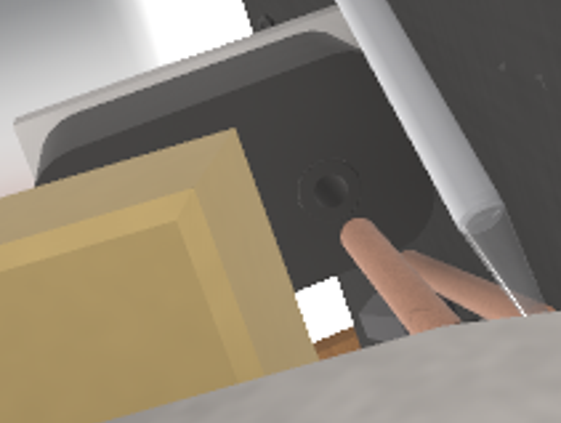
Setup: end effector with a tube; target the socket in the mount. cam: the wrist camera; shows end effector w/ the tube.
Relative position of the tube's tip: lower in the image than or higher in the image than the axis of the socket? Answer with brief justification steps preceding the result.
Tip at [358, 235], socket at [330, 191]
Gap along the axis ≈ 22.6 mm
Pushed straight in, it lands at [334, 206]
Its miss has a component of 15.5 px down in the image
Scale that way ≈ 4.67 px/mm
Offset = 15.5 / 4.67 = 3.3 mm
=> lower
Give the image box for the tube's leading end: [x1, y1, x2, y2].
[340, 217, 376, 253]
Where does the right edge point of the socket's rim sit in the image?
[347, 190]
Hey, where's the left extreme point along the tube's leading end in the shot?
[340, 237]
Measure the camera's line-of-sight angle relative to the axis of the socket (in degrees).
18°
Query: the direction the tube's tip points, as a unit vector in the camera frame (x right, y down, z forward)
[-0.31, -0.11, 0.94]
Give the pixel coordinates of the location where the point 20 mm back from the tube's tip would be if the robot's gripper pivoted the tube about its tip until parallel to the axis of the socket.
[384, 266]
